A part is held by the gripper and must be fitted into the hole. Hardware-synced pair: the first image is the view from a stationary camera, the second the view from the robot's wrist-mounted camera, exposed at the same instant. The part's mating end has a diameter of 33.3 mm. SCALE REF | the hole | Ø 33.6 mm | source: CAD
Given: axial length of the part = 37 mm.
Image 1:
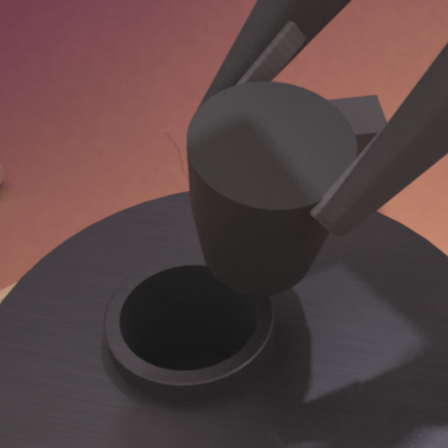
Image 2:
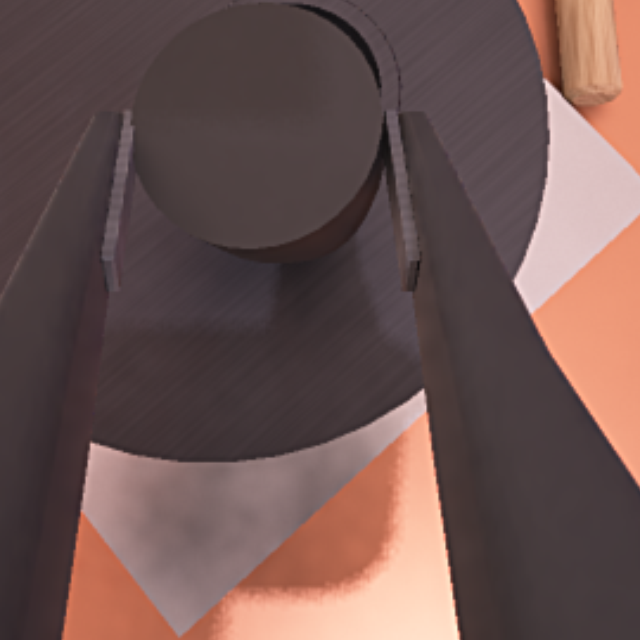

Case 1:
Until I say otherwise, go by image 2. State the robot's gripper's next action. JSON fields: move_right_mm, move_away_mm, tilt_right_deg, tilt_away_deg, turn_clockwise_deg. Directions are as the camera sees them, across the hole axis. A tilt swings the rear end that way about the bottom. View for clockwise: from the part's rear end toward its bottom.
{"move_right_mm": -2.8, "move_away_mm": 21.1, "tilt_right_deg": 11, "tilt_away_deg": 1, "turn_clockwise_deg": 0}
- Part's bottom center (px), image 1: (257, 249)
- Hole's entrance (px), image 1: (188, 315)
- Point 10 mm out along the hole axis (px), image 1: (184, 287)
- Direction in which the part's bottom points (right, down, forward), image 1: [-0.06, 0.53, 0.85]
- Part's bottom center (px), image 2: (295, 185)
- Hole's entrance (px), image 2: (291, 86)
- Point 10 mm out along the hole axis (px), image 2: (293, 67)
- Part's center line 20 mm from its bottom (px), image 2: (275, 155)
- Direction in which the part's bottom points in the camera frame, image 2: [0.19, 0.25, 0.95]
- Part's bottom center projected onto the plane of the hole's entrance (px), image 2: (294, 196)
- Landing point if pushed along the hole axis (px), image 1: (259, 274)
